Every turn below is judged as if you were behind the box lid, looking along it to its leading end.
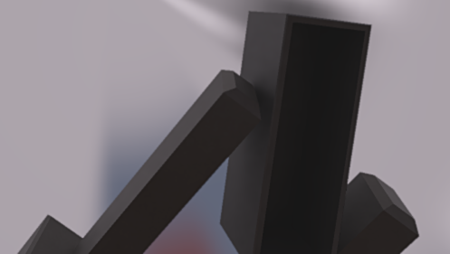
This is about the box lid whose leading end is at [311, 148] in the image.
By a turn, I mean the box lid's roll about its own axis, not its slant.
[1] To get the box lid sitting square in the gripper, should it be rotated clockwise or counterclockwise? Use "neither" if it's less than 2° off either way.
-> Counterclockwise
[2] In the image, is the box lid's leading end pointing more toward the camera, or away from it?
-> Toward
